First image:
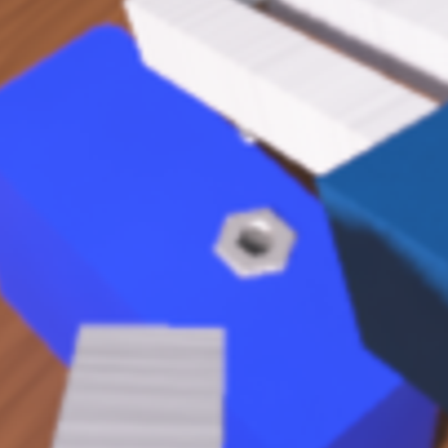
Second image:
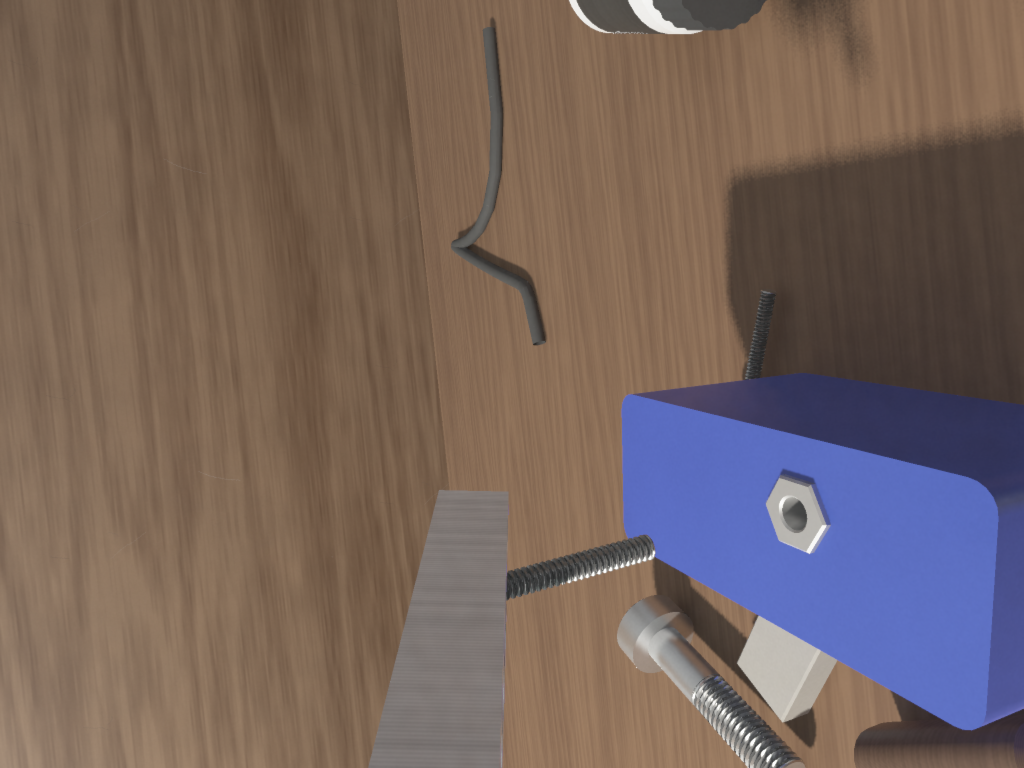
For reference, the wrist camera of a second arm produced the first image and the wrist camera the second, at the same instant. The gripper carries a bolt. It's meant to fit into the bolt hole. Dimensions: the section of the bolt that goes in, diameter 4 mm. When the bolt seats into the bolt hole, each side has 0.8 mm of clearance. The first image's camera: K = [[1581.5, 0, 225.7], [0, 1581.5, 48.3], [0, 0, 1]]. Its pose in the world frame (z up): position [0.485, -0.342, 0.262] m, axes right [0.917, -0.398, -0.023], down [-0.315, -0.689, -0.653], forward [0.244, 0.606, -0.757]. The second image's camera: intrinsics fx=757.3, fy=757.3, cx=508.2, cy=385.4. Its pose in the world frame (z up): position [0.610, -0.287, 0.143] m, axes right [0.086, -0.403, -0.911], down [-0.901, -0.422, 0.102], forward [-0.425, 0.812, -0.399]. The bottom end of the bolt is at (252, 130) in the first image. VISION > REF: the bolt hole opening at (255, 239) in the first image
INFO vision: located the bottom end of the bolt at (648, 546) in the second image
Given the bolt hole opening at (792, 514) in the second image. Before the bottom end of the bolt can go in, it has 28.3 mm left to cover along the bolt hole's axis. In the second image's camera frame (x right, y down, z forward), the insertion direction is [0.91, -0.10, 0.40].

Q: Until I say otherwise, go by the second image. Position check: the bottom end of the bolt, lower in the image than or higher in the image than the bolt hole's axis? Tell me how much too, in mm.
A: lower, 0.1 mm

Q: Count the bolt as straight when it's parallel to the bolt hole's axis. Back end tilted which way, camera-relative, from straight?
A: Away from the camera.

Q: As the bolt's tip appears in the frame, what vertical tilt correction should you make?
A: Tip tilted down
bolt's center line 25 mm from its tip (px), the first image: (241, 18)
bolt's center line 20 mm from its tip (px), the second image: (529, 579)
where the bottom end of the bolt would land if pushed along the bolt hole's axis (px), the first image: (254, 239)
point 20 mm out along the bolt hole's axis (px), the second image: (694, 535)
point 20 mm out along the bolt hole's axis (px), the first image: (254, 164)
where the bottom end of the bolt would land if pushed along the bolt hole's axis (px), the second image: (792, 514)
